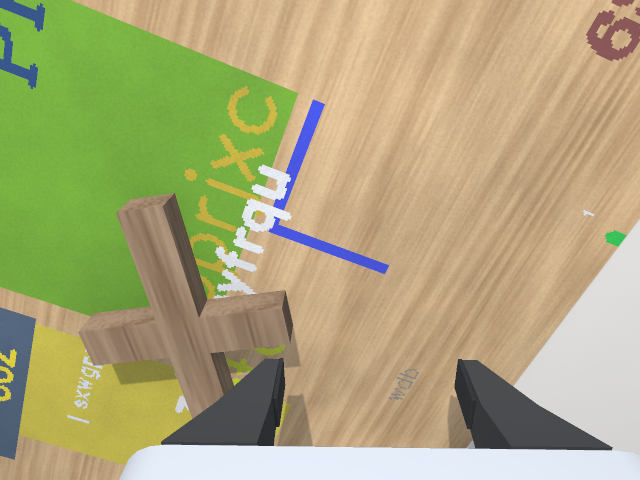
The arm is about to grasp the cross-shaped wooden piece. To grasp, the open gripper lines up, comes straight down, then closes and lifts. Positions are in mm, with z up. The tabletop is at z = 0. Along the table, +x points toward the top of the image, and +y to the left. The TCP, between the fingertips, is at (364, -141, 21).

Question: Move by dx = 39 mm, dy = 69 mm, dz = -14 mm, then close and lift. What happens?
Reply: It's held firmly, and lifts cleanly.

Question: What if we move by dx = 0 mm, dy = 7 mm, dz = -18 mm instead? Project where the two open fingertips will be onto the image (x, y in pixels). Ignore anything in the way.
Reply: (270, 337) and (425, 338)

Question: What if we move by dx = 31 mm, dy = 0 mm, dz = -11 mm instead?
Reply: (284, 273) and (460, 273)

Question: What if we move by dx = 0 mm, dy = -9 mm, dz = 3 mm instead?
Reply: (310, 378) and (484, 379)
